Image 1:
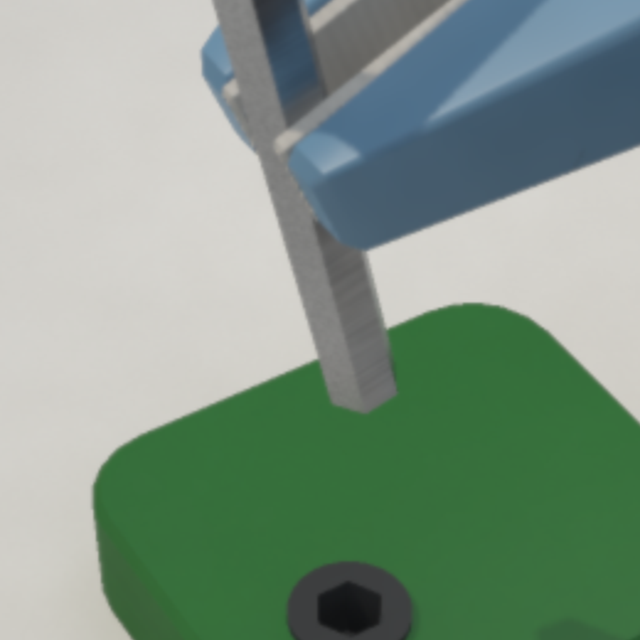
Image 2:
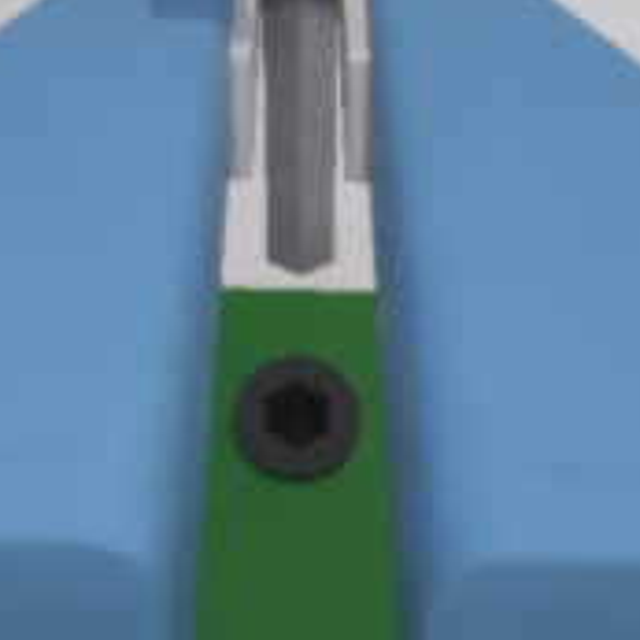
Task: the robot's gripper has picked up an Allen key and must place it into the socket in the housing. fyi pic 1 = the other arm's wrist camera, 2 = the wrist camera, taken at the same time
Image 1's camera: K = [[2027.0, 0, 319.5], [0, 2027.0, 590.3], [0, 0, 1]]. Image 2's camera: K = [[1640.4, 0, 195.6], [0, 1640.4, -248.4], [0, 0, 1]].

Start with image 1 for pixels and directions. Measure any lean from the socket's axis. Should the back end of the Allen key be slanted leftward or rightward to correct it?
It should be slanted rightward.
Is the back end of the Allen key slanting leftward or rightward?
It slants leftward.
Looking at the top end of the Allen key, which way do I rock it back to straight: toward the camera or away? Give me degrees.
Away from the camera, 8°
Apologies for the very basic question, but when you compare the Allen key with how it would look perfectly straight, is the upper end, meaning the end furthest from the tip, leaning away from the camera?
No
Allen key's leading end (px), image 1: (364, 386)
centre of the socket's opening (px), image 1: (349, 608)
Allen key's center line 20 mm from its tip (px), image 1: (322, 232)
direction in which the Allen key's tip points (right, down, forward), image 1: [0.18, 0.53, 0.83]
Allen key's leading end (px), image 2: (300, 251)
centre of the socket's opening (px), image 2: (297, 413)
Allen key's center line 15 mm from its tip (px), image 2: (300, 112)
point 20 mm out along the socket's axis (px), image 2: (297, 302)
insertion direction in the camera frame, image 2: [0.04, 0.76, 0.65]
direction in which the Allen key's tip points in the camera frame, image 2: [0.03, 0.89, 0.45]
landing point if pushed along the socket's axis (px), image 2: (299, 423)
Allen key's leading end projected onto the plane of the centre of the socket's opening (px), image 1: (357, 603)
